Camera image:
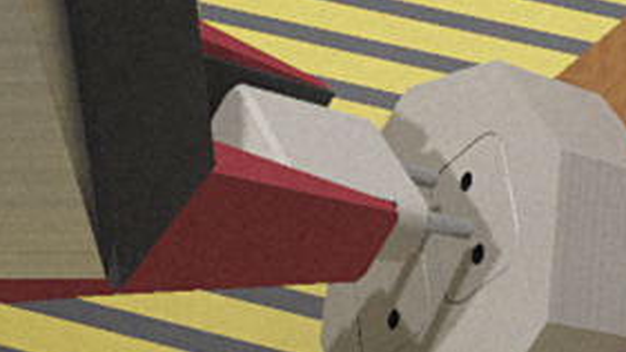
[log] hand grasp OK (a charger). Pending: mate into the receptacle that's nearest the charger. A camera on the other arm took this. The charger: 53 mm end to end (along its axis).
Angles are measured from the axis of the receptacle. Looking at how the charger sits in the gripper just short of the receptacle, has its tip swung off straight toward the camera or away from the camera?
Its tip has swung 4° away from the camera.
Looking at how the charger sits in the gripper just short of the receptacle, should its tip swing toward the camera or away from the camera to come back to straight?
Its tip should swing 4° toward the camera.
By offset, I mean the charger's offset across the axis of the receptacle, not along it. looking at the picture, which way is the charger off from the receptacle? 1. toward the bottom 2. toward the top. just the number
2
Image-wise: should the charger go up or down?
Down
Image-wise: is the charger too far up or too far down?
Too far up
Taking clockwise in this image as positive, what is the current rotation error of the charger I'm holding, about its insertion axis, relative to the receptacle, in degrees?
-24°
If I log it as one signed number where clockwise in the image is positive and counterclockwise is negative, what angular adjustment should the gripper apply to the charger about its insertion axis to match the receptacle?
24°
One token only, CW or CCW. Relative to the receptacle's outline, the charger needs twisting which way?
CW
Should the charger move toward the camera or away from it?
toward
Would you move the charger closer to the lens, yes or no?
Yes
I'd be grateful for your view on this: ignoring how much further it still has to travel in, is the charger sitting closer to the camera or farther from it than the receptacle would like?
farther
